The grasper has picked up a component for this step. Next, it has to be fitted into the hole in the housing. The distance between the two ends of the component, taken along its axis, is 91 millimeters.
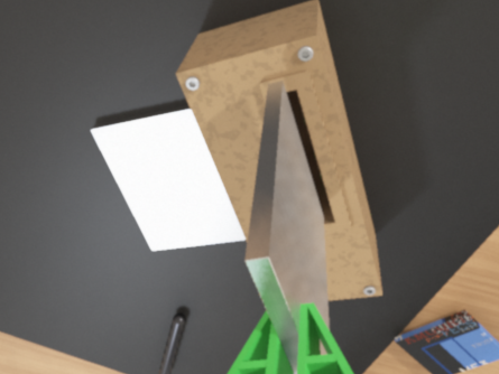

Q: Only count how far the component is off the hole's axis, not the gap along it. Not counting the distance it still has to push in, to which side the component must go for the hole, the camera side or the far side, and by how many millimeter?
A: To the far side, 8 mm.
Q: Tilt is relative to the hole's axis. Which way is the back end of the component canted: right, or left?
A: It's canted right.
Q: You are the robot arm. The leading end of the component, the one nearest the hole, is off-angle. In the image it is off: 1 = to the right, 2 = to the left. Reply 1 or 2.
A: 2
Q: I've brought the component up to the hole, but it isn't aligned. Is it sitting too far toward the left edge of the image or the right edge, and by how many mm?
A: The left edge, 5 mm
